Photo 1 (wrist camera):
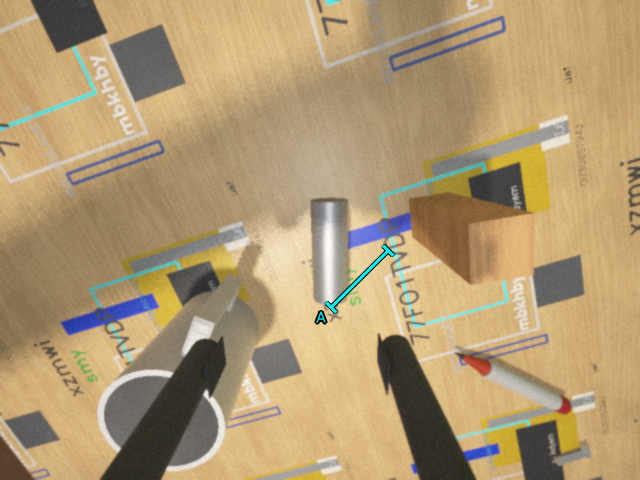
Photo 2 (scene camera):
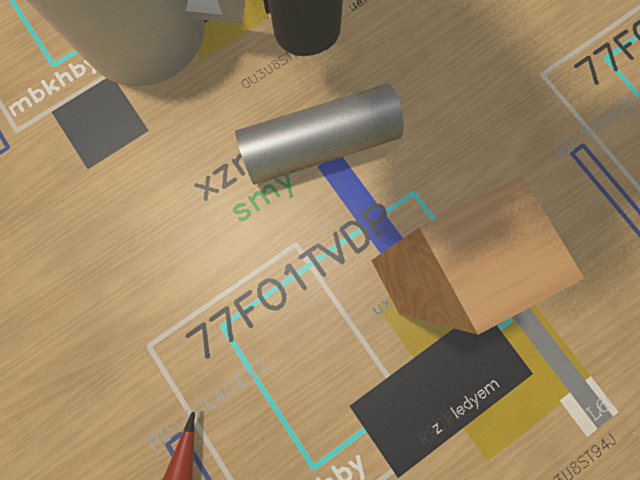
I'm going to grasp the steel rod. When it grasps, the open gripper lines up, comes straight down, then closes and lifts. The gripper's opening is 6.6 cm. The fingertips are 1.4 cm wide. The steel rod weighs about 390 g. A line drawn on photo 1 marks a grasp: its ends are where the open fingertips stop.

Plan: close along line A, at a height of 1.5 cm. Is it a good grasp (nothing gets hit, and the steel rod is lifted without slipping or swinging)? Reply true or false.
false
